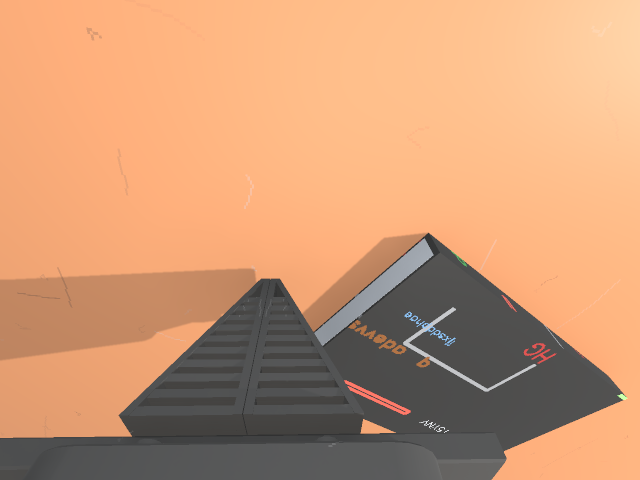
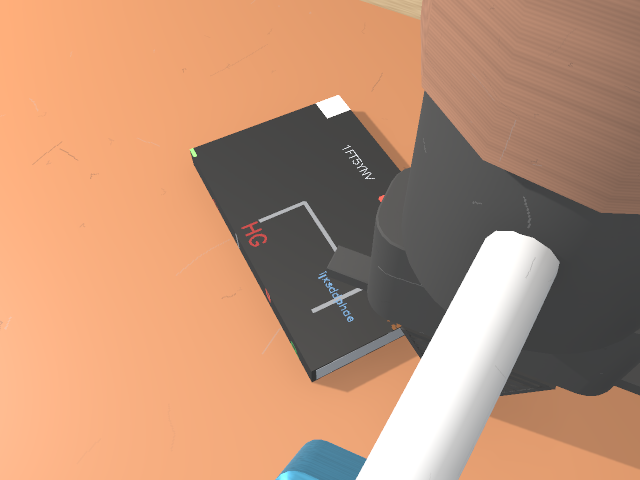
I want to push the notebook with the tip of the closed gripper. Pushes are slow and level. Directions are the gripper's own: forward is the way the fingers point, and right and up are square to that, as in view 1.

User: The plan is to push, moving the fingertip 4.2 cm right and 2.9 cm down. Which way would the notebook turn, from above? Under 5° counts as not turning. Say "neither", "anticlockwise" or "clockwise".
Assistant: neither

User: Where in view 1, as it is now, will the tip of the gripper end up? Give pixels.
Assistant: [380, 348]

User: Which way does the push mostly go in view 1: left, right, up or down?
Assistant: right

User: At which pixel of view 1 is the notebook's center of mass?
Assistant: [455, 379]

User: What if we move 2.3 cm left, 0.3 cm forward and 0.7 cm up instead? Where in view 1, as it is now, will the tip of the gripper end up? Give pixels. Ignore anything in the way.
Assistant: [204, 277]
